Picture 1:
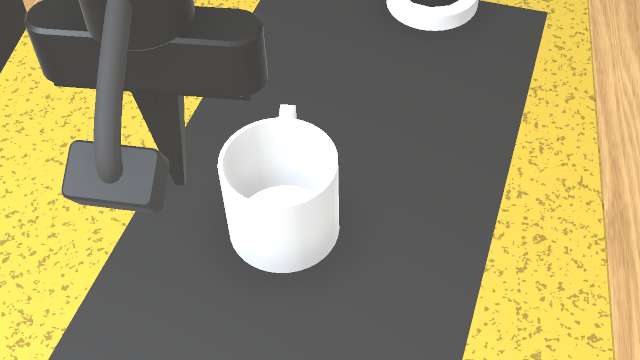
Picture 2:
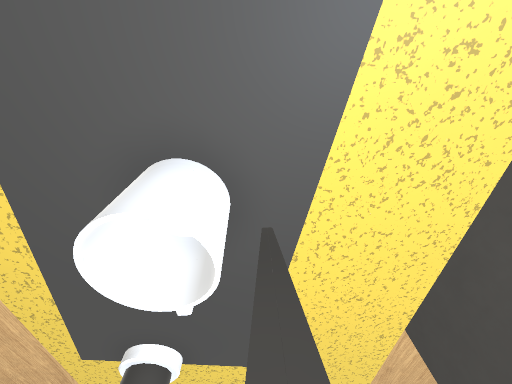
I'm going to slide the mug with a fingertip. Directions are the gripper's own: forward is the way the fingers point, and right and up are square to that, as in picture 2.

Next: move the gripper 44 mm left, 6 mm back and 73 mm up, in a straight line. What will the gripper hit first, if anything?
Nothing

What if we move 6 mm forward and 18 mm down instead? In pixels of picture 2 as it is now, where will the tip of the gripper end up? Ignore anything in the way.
(266, 242)

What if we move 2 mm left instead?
(264, 229)

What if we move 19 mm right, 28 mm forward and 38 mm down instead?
(284, 241)

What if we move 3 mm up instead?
(267, 226)

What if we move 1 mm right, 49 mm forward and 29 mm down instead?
(263, 220)

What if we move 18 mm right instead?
(291, 228)
